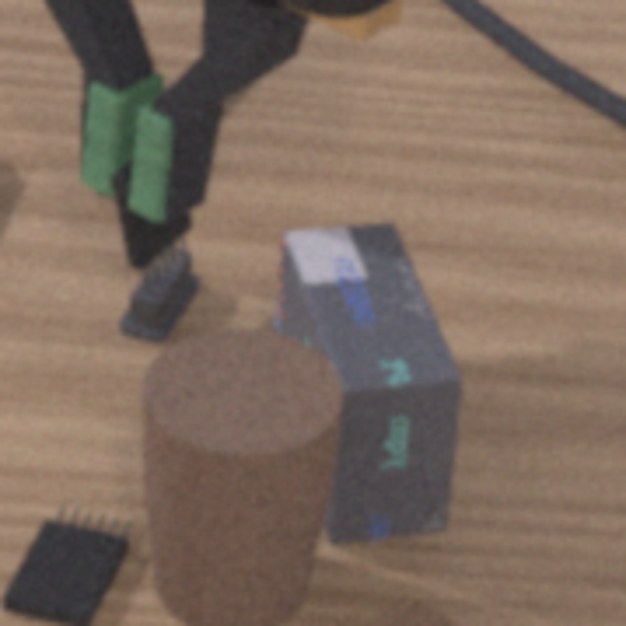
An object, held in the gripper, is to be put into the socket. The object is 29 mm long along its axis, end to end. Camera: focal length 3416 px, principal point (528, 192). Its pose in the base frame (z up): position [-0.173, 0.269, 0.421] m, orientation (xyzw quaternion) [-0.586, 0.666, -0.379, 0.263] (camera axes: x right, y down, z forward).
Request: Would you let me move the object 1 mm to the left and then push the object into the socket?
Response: No. Tilt the object's top 10° to the right and 2° further from the camera, pivoting on its lower end. Turn it 18° anticlockwise, as seen from its top. Then make that move, and slide it straight in.
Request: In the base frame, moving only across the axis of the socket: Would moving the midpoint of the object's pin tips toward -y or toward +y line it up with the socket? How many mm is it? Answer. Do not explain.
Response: +y, 1 mm
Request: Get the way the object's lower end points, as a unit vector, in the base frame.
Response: [0.02, -0.18, -0.98]
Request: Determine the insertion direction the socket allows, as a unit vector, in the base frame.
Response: [0.00, 0.00, -1.00]
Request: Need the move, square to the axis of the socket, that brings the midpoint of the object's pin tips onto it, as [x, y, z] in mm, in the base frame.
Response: [0.2, 0.7, 0.0]
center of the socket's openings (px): (161, 274)
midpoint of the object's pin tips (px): (165, 270)
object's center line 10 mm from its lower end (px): (158, 231)
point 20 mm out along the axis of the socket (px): (164, 192)
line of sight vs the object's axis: 52°
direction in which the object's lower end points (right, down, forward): [0.08, 0.79, 0.61]
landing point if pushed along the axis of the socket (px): (165, 274)
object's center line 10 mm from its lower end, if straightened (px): (167, 229)
